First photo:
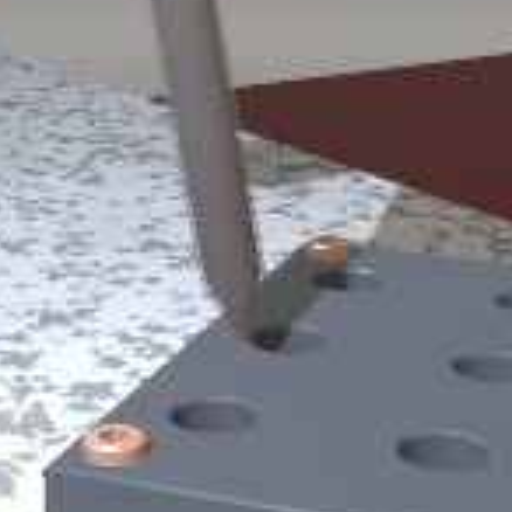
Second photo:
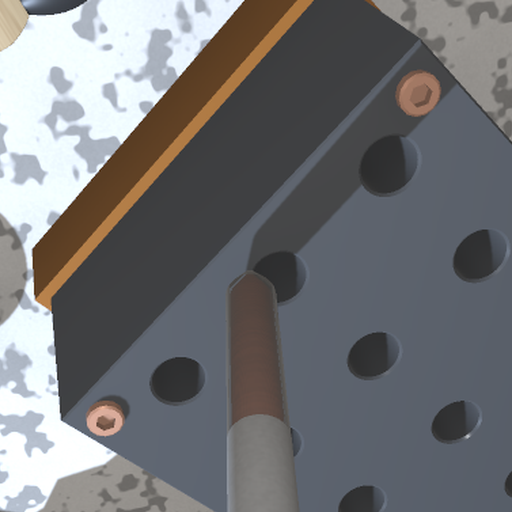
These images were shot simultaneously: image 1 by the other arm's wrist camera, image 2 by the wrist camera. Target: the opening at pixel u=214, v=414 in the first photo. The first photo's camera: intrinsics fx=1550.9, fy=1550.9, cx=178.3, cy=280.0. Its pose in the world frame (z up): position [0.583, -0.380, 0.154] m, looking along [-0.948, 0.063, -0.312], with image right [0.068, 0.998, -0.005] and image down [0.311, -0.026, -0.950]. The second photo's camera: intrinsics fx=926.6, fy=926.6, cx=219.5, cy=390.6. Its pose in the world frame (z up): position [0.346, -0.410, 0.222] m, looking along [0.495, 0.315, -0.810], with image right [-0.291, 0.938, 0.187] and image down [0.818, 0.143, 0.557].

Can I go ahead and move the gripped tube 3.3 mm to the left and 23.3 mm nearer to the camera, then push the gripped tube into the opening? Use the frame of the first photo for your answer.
Not yet. Swing the gripped tube's back end 10° to the right and 4° further from the camera, pivoting on its leading end. Then make that move, and push it straight in.
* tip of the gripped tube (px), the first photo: (243, 333)
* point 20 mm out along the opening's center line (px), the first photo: (215, 238)
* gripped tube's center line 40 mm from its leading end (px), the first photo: (185, 16)
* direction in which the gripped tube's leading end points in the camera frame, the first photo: [0.18, 0.91, 0.36]
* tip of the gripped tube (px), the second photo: (249, 275)
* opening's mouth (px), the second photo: (179, 381)
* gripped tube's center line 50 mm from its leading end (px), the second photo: (260, 465)
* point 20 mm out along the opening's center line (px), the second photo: (198, 450)
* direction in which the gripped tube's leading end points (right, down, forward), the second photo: [0.00, -0.56, 0.83]
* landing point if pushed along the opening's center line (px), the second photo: (248, 273)
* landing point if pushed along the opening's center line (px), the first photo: (243, 339)
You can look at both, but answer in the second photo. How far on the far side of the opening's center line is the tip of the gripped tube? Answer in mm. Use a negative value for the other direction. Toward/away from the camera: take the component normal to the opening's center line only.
-15.8
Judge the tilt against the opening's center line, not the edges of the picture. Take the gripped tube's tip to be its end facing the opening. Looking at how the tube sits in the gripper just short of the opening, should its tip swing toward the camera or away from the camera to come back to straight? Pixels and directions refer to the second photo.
Its tip should swing 3° toward the camera.
